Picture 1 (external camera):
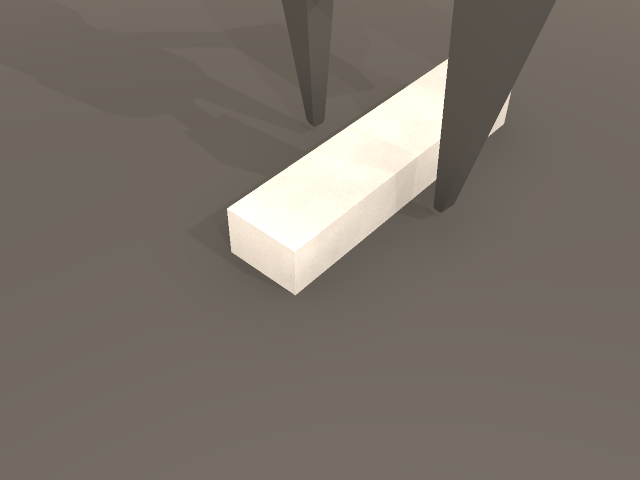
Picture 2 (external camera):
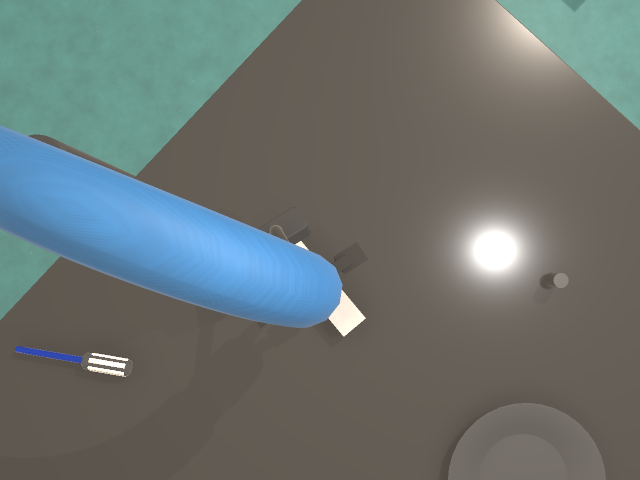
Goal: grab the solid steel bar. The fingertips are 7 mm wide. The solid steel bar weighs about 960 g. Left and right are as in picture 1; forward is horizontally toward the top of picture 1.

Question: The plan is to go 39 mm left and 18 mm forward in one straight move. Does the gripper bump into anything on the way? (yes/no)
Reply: yes
